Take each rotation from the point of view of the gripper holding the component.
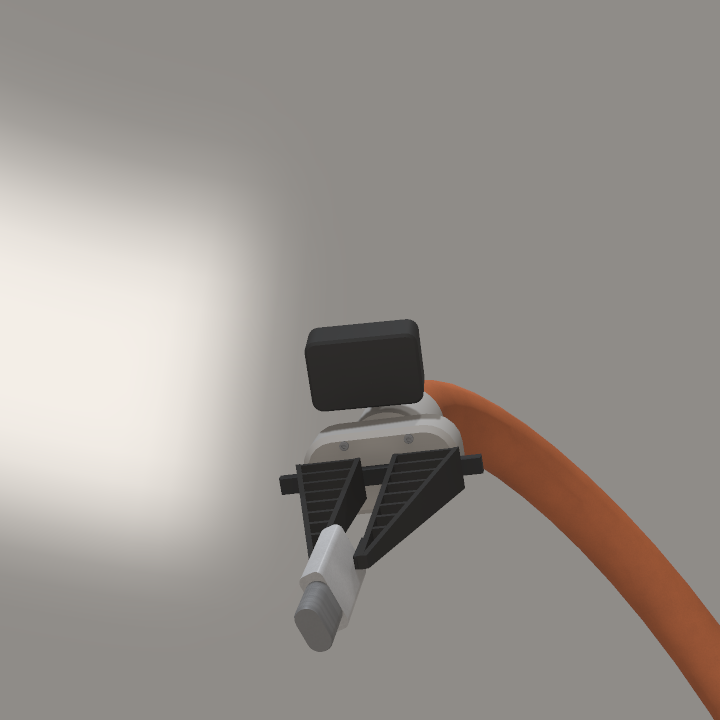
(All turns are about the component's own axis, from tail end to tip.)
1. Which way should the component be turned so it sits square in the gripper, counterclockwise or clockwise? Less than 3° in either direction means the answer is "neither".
Counterclockwise
